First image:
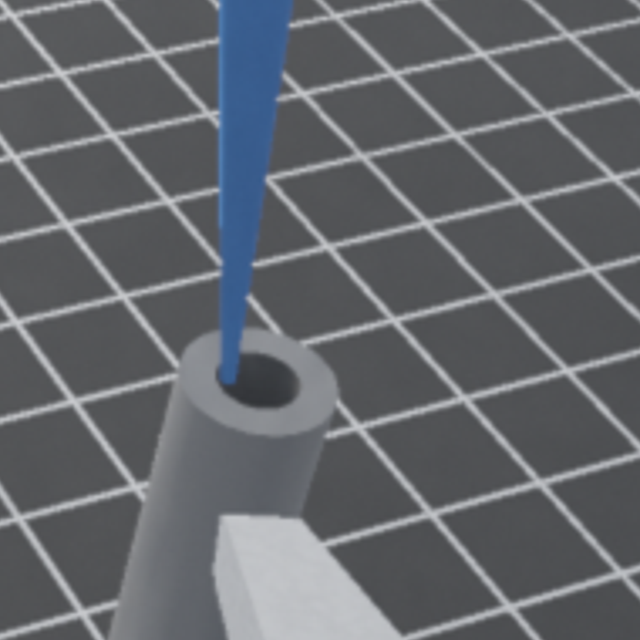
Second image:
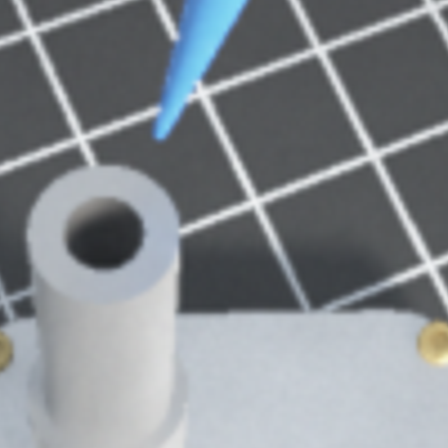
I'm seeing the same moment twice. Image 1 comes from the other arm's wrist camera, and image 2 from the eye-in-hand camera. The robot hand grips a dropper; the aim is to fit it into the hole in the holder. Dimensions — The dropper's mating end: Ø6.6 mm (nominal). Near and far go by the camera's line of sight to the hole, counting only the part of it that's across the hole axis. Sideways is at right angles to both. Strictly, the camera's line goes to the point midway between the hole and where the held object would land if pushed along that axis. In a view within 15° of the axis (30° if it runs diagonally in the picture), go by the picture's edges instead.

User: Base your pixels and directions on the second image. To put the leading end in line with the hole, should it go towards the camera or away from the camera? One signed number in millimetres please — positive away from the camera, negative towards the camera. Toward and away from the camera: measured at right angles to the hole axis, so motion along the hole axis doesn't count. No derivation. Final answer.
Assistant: -7.8

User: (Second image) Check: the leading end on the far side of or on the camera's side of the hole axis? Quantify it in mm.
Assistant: far side, 7.8 mm
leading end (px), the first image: (228, 379)

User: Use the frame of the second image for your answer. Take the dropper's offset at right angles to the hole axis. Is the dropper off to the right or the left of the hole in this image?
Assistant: The right

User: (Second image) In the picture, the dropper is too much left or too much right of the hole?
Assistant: Too much right
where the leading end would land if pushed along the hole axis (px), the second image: (158, 161)
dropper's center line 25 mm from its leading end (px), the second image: (203, 24)
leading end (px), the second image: (159, 131)
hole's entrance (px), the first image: (258, 380)

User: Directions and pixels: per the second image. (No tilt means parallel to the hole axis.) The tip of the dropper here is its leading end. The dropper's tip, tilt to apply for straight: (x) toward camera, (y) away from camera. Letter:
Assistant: x

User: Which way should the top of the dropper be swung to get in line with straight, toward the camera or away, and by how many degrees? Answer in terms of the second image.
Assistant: Away from the camera, 3°
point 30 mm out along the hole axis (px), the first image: (334, 121)
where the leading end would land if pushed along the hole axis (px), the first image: (212, 435)

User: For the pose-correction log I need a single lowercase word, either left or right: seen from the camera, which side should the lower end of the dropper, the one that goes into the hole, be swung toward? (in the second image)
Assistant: right
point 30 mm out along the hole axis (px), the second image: (100, 101)
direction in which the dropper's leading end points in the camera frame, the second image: [-0.29, 0.40, 0.87]
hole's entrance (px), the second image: (104, 233)
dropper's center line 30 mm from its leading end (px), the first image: (248, 95)
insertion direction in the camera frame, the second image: [-0.15, 0.44, 0.88]
